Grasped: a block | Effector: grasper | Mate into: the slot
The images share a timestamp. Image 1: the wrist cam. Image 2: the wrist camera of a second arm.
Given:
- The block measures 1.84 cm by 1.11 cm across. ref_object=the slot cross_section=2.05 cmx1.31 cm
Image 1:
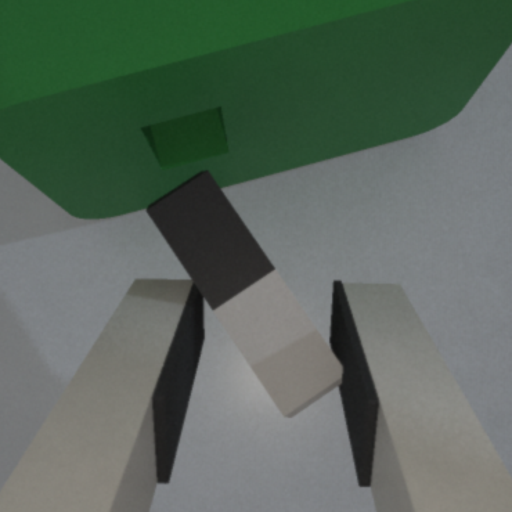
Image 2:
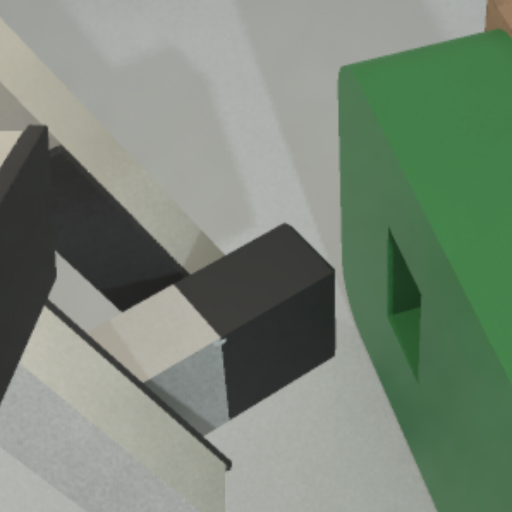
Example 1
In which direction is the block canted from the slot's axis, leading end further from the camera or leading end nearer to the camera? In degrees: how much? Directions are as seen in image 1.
Further, 2°
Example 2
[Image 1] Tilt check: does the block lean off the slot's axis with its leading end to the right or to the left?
Left
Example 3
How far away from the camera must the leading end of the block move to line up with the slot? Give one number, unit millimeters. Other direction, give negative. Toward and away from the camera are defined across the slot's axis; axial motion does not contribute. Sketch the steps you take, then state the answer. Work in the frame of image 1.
Image 1: leading end at [183, 203], slot at [188, 141]
Image 2: leading end at [314, 287], slot at [403, 306]
Let g be the gap along the axis, d the offset away from image 1's camera, and s the offset to the right in image 1
s ≈ -3.8 mm
In image 1 it looks 9.2 mm out along the axis: 0.93 g + 0.38 d + 0.01 s = 9.2
In image 2 it looks -5.7 mm across the axis (down is positive): 0.56 d + 0.83 s = -5.7
Solving: g = 11.8 mm, d = -4.5 mm
Answer: 4.5
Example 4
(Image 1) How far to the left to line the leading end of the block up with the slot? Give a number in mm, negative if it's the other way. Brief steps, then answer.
Leading end at [183, 203], slot at [188, 141]
Gap along the axis ≈ 11.9 mm
Pushed straight in, it lands at [164, 136]
Its miss has a component of 22.3 px to the left
Scale that way ≈ 5.93 px/mm
Offset = 22.3 / 5.93 = 3.8 mm
Answer: -3.8
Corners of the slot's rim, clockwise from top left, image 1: [140, 127], [221, 106], [229, 152], [162, 170]
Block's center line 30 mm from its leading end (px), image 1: [285, 355]
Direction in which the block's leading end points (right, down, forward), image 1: [-0.56, -0.82, 0.08]
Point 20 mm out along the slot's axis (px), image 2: [268, 344]
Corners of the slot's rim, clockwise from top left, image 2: [388, 225], [421, 294], [418, 384], [387, 316]
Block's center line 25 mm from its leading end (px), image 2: [162, 376]
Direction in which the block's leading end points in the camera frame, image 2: [0.79, -0.45, 0.41]
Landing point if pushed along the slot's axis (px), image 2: [394, 265]
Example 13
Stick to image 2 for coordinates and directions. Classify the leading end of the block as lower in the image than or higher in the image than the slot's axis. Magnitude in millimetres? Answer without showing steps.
Higher, 5.8 mm
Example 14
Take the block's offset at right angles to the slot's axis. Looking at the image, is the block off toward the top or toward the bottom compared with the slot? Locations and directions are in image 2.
It's off toward the top of the image.
